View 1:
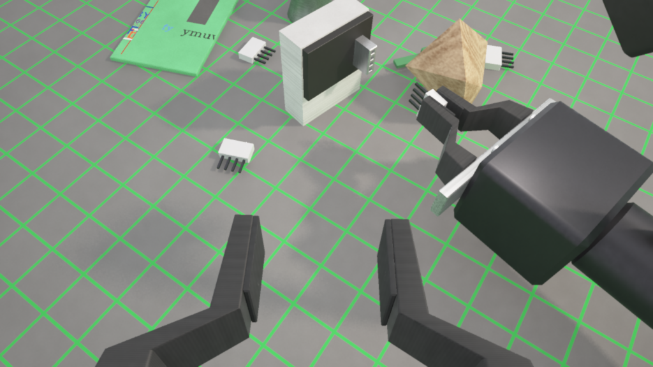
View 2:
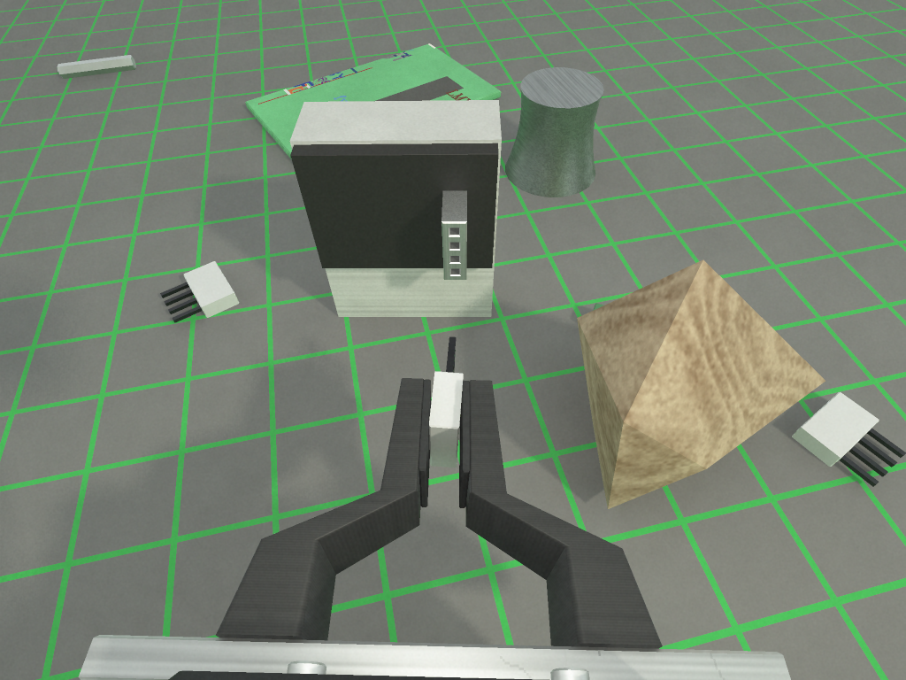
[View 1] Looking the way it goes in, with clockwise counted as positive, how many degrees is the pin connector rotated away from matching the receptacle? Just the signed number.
+2
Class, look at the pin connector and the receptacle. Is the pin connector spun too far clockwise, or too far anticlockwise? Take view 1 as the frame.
clockwise
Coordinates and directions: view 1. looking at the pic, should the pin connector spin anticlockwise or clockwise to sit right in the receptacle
anticlockwise
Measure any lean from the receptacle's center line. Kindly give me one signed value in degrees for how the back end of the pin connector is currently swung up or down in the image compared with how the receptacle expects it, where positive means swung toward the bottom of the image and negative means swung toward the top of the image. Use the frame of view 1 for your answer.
+5°
